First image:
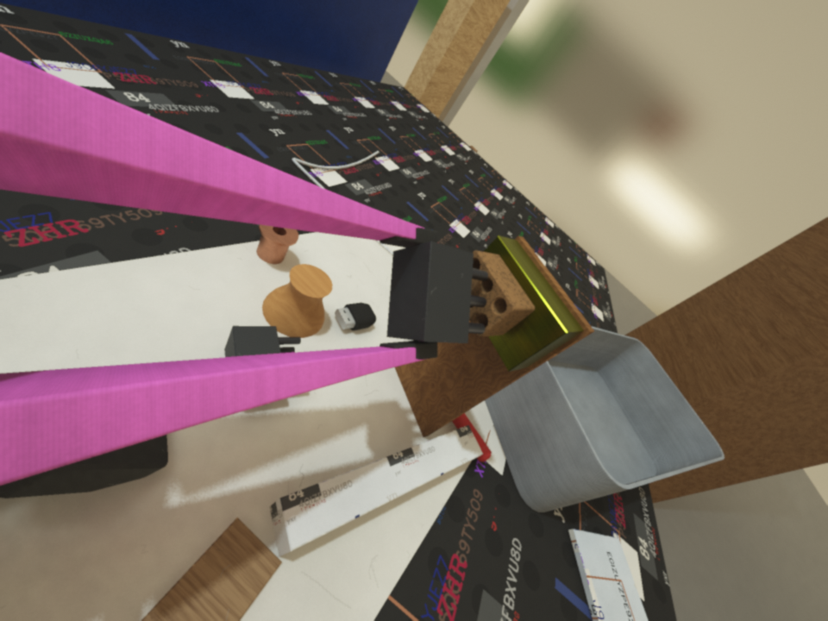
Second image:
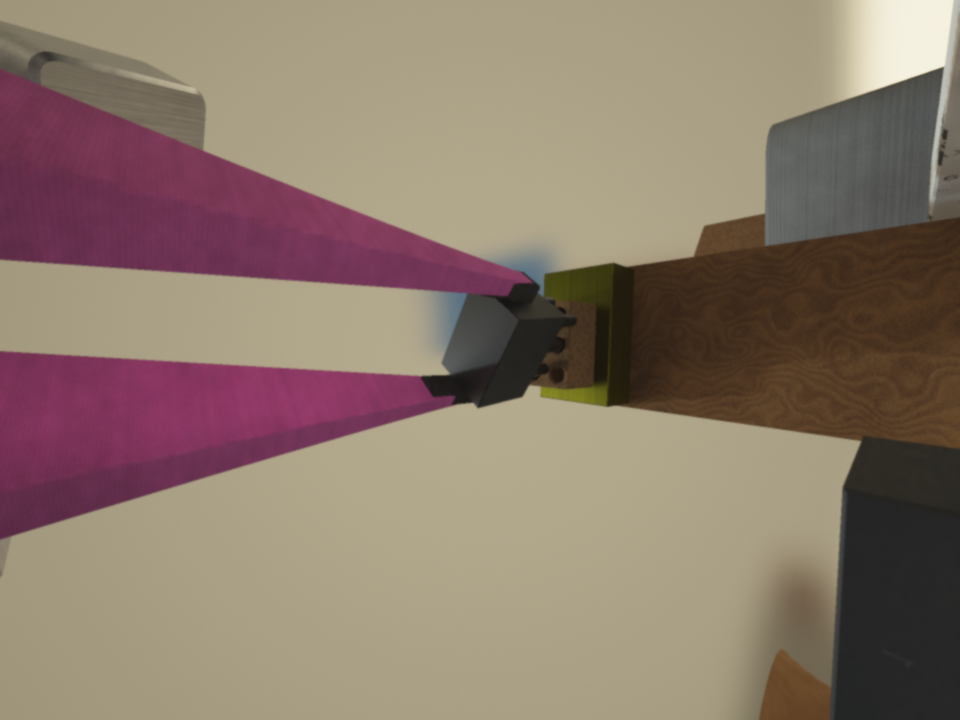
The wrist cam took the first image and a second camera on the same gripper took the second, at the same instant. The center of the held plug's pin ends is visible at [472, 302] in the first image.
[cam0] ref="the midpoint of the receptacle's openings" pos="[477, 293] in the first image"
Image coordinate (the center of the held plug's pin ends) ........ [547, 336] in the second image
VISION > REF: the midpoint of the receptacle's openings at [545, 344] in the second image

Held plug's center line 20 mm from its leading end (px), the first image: [441, 297]
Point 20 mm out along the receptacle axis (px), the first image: [448, 291]
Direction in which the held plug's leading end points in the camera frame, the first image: [0.78, 0.09, 0.62]
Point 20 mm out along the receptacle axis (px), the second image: [512, 343]
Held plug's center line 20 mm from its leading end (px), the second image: [513, 340]
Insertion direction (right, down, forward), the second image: [0.75, 0.00, 0.66]
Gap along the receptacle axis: 3 mm
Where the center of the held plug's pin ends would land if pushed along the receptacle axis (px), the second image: [551, 336]
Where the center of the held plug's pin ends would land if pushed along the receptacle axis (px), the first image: [476, 302]

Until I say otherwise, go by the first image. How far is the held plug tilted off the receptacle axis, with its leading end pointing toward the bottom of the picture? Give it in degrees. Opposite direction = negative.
5.1

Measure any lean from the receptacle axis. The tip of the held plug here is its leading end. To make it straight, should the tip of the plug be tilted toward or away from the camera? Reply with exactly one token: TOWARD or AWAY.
AWAY

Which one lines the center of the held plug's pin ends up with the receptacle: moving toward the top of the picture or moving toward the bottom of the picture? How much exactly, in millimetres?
Up, 4 mm

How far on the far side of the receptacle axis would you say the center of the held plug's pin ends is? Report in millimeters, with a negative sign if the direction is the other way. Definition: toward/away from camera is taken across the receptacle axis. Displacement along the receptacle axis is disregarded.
0

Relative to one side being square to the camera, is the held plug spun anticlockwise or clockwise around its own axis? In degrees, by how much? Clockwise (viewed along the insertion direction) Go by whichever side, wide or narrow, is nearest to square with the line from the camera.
Anticlockwise, 7.9 degrees

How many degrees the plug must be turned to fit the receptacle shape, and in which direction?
36.2° counterclockwise

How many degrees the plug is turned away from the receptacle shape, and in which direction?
36.2° clockwise

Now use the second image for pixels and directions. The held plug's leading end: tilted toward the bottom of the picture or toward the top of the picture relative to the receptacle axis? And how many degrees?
Up, 6.2 degrees
